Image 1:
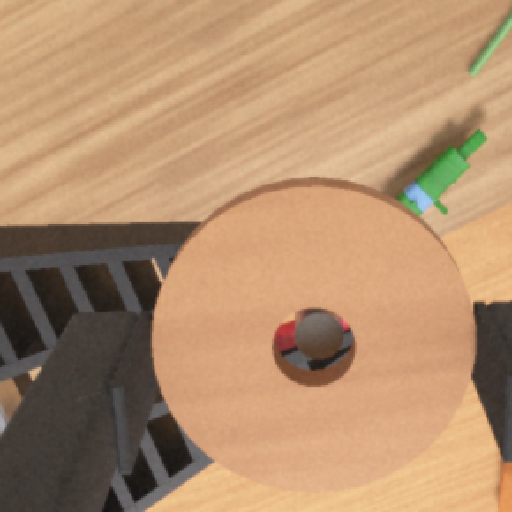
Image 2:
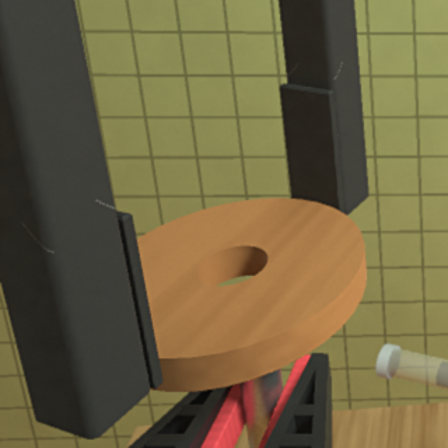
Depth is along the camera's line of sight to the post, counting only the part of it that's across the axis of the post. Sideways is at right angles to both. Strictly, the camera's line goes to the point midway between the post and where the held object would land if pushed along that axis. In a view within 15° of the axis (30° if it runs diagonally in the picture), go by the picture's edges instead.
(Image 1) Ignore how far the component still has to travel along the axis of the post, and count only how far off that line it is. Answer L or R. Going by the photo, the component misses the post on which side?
L

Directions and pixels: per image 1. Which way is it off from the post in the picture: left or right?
Left

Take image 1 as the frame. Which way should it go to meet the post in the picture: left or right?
Right

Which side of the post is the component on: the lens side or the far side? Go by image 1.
the lens side
